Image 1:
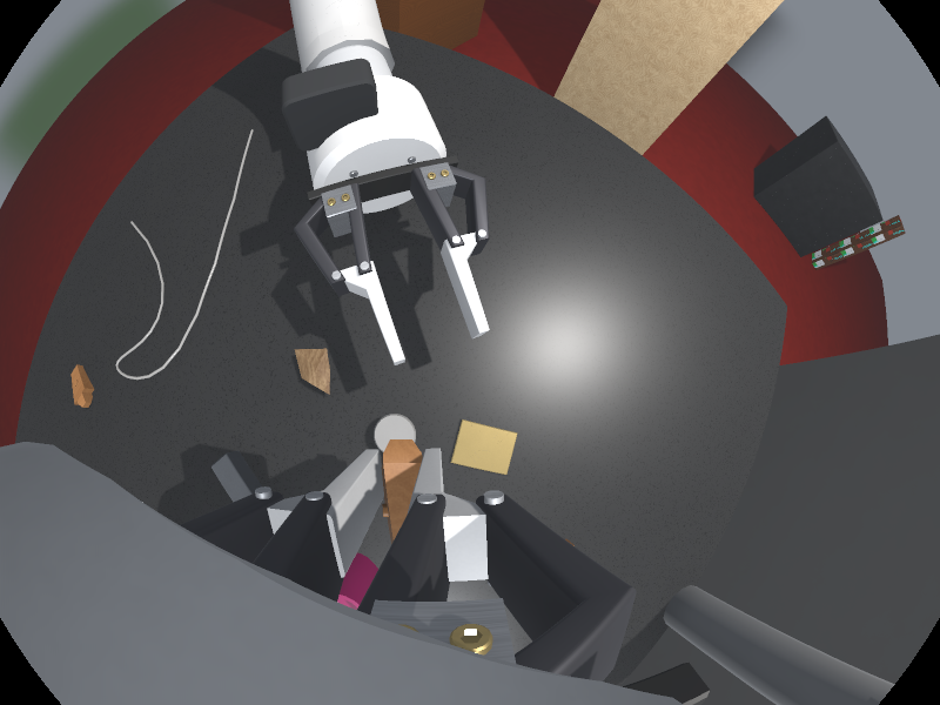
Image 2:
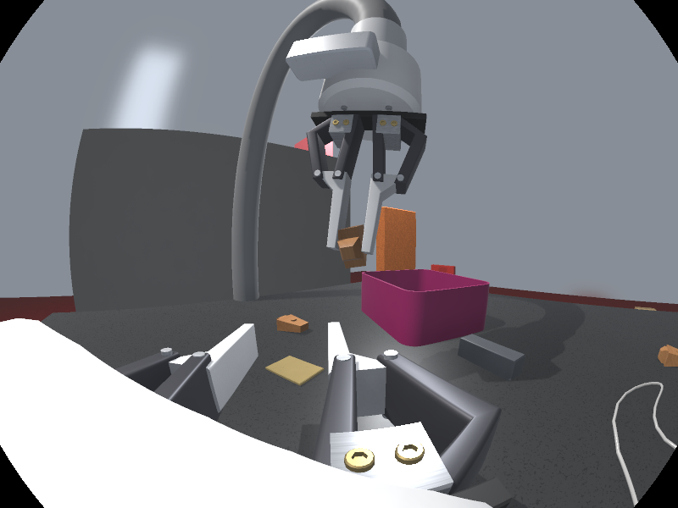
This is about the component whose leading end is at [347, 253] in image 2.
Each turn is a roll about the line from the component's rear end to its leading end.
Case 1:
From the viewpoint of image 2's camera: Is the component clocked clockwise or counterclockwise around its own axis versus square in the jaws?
Counterclockwise
